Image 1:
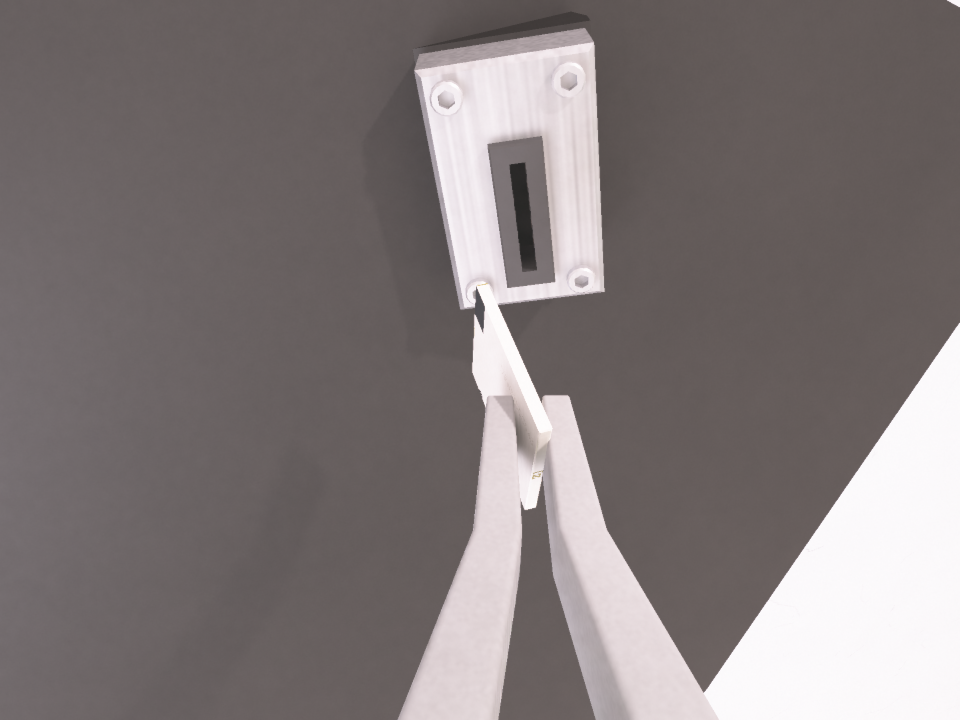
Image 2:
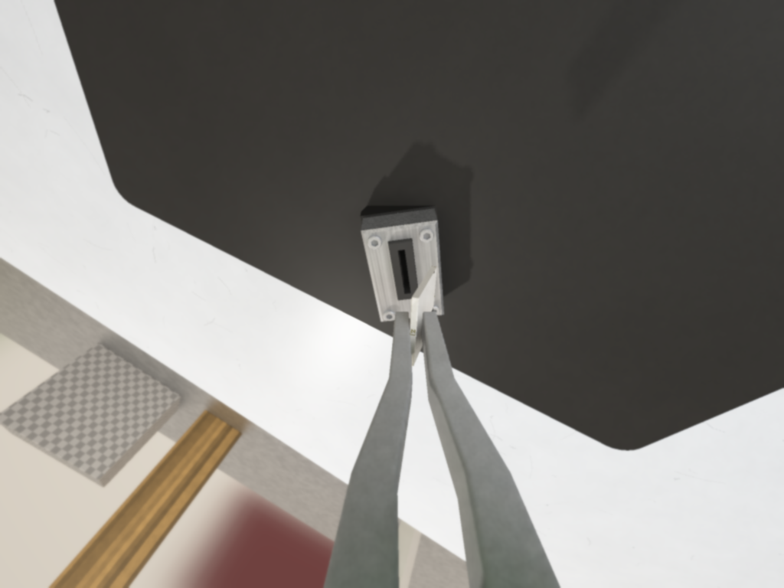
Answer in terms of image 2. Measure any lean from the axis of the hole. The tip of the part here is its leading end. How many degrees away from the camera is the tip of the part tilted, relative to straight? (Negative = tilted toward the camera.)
16°

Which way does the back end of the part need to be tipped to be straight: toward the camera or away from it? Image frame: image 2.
The back end needs to be tipped away from the camera.

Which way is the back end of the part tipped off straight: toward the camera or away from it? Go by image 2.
The back end is tipped toward the camera.

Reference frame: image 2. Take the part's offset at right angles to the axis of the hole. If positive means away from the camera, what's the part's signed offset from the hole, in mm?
-7 mm

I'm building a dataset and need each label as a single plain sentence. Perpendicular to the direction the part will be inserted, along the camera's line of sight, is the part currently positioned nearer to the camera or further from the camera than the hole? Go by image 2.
It is positioned nearer to the camera.

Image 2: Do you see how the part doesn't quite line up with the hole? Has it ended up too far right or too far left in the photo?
It's ended up too far right.

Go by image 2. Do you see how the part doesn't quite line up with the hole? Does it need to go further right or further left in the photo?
It needs to go further left.

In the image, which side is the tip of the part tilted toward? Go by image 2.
Right

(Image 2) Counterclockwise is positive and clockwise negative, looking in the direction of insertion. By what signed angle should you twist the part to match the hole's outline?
+8°

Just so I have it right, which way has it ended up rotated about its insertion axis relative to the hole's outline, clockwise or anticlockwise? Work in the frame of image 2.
Clockwise

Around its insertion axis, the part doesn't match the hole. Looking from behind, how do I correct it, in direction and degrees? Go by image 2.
Counter-clockwise by 8°
